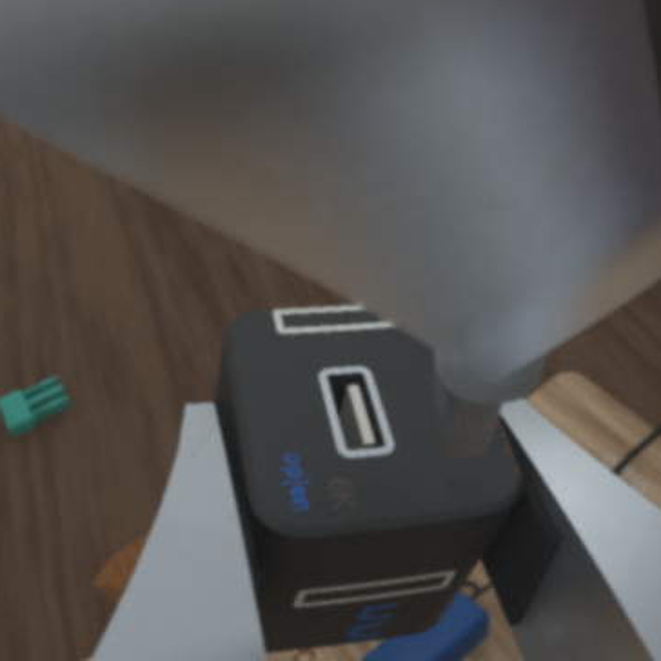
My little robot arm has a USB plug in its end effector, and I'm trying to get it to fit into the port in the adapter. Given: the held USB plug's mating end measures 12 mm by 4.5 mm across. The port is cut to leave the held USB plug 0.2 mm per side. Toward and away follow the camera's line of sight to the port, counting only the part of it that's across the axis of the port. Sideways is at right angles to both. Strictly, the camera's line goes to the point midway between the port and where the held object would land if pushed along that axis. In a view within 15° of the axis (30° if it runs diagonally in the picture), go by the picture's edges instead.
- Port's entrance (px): [355, 410]
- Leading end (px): [457, 413]
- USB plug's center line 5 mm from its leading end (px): [466, 382]
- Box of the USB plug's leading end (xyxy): [431, 371, 484, 458]
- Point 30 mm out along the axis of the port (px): [409, 220]
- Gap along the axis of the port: 12.3 mm
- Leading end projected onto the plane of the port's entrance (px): [427, 479]
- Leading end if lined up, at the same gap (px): [376, 341]
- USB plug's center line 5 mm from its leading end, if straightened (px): [470, 382]
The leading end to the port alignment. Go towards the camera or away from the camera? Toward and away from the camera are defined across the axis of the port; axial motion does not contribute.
Away
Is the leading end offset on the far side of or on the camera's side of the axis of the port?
Camera's side
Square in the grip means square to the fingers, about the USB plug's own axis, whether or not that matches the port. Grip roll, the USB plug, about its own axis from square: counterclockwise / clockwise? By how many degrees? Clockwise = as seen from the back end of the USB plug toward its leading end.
8° clockwise
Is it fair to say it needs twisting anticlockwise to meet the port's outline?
Yes
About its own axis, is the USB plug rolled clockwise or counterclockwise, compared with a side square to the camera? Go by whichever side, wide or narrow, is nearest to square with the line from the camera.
Counterclockwise
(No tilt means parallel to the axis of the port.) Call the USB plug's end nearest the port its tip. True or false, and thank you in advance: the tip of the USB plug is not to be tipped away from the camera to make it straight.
True
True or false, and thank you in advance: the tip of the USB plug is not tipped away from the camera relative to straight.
False
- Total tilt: 5°
